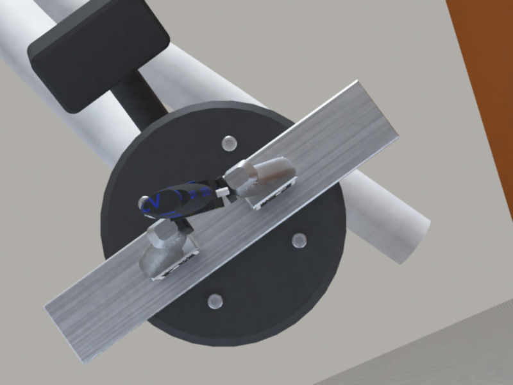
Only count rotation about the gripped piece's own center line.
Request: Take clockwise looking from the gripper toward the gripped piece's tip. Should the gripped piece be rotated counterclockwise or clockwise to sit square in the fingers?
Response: Clockwise
